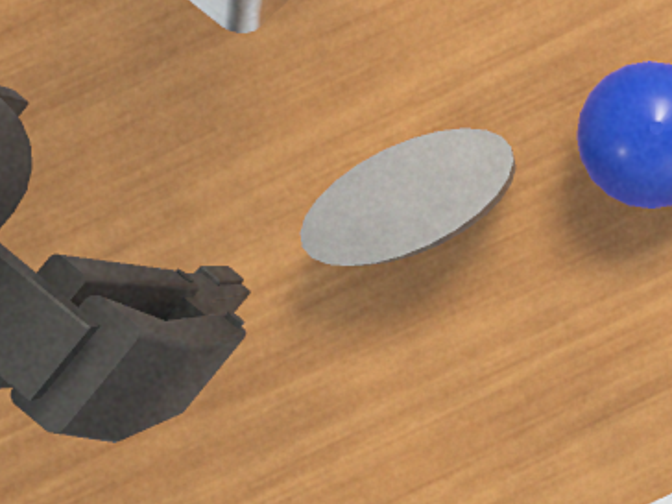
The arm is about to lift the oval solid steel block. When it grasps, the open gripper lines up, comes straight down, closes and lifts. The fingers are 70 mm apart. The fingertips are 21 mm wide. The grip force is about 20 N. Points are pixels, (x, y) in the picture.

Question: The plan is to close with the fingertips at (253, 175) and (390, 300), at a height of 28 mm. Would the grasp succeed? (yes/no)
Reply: no
